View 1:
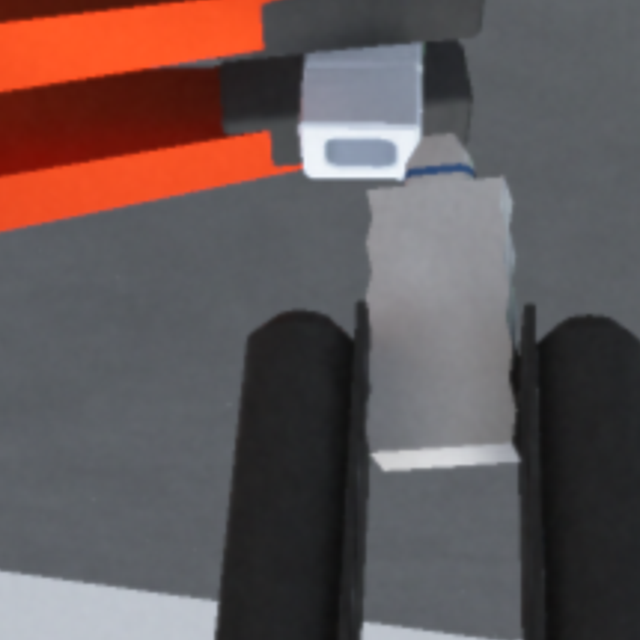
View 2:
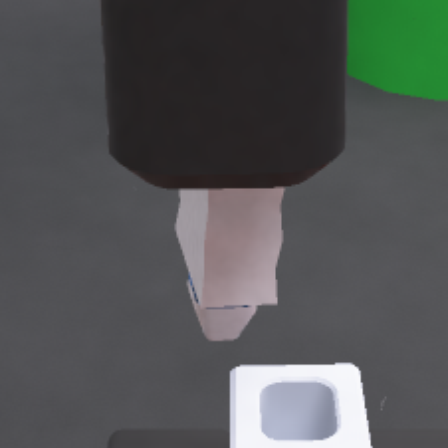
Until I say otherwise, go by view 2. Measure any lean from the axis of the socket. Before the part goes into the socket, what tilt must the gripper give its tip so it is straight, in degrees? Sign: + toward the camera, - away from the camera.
-2.0°

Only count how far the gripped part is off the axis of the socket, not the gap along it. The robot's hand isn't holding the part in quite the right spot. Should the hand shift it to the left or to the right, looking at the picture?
It should shift it to the right.

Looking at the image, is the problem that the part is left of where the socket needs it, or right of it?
It's left of it.

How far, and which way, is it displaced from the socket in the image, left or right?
5.3 mm left

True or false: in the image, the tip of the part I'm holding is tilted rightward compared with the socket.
False

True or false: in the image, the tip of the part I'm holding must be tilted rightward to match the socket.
True

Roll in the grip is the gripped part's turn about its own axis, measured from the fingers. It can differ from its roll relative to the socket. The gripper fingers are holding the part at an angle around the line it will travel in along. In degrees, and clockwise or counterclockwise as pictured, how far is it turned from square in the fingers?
10.5 degrees, counterclockwise

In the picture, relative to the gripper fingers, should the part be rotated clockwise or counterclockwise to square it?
It should be rotated clockwise.

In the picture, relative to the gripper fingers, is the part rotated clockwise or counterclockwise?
It's rotated counterclockwise.

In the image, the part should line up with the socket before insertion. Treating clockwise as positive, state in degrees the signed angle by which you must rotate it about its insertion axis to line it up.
+10.5°

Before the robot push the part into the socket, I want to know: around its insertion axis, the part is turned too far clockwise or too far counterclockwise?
Too far counterclockwise

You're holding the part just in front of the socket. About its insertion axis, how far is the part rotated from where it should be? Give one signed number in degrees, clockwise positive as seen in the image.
-10.5°

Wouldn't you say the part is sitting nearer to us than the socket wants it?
No

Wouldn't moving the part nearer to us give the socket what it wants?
Yes

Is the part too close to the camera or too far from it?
Too far
